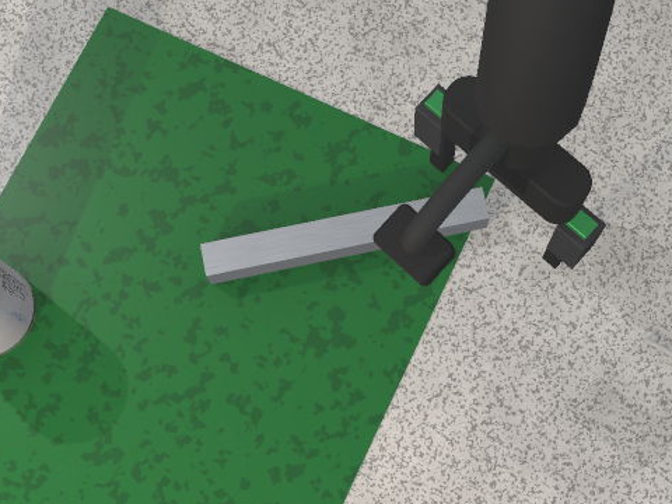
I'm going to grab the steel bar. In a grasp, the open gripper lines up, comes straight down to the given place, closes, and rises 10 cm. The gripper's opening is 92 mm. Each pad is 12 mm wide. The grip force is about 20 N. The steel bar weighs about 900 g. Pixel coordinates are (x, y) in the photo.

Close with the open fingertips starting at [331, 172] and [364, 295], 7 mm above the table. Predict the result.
It's held firmly, and lifts cleanly.
